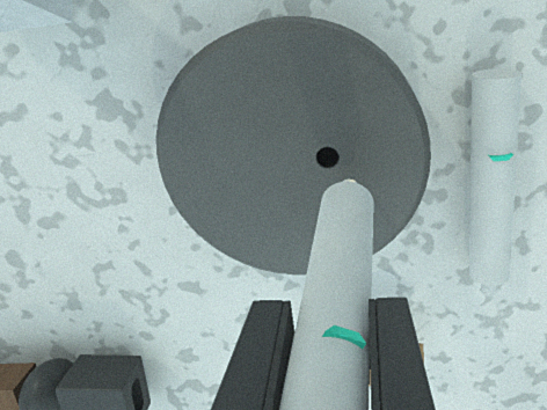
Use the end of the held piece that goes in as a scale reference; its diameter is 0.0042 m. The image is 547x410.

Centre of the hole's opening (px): [327, 157]
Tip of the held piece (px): [349, 187]
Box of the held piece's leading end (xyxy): [339, 178, 359, 195]
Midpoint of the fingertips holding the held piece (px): [331, 323]
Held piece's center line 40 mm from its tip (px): [331, 349]
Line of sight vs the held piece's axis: 33 deg
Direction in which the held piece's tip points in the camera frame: [0.04, -0.51, 0.86]
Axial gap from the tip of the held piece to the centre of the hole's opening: 4.2 mm
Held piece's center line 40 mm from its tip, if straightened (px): [348, 323]

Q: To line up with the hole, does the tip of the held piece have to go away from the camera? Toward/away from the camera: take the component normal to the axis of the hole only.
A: No

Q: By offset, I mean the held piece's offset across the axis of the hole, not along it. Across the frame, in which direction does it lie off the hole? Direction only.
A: right

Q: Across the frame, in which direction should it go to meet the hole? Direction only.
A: left

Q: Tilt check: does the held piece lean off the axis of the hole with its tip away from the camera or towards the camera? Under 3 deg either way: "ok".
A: Towards

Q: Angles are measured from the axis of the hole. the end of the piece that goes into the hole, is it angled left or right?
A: right
